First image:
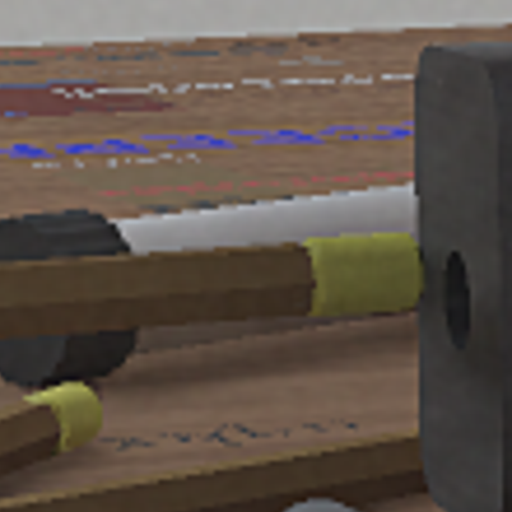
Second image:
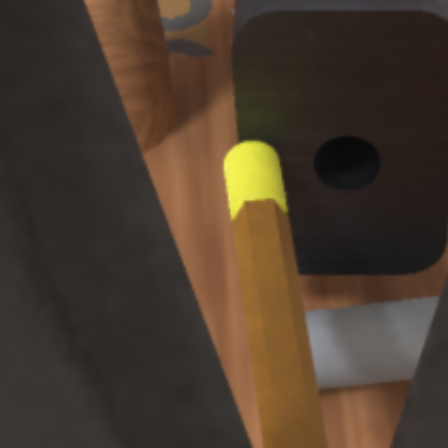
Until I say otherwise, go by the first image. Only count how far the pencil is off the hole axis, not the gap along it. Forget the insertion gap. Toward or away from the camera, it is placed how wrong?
Too far away from the camera
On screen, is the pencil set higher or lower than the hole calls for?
higher
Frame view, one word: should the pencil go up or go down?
down
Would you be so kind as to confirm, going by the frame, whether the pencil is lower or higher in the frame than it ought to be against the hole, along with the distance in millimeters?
Higher, 3 mm
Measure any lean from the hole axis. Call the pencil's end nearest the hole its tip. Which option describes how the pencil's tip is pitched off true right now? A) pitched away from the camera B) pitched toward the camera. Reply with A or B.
A
